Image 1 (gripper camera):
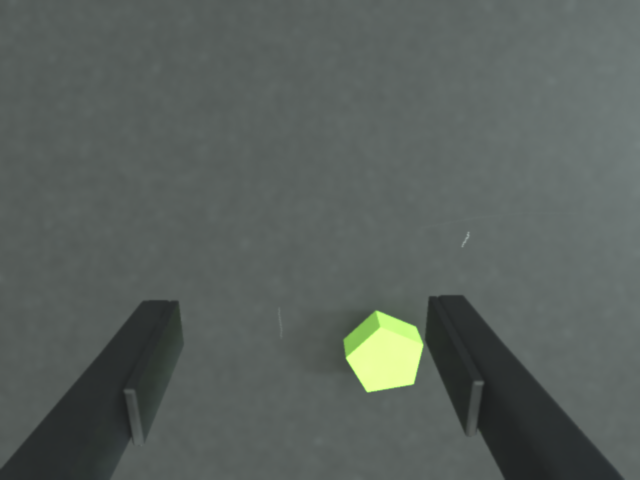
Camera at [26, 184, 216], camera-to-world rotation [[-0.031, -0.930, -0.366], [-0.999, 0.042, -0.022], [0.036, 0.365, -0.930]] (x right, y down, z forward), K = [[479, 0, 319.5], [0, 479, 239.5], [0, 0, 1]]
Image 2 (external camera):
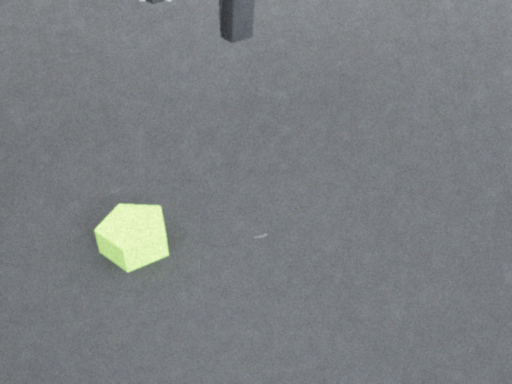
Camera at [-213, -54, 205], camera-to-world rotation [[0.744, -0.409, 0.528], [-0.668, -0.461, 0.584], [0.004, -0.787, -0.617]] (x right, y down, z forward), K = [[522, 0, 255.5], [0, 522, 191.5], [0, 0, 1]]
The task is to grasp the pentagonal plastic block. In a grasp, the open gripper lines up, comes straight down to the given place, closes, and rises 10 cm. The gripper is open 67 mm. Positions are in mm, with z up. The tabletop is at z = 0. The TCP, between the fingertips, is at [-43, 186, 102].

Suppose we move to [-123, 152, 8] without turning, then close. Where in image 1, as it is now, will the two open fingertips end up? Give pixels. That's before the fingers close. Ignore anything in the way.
[311, 358] and [440, 355]

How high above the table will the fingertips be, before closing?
8 mm

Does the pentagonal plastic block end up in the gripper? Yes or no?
Yes
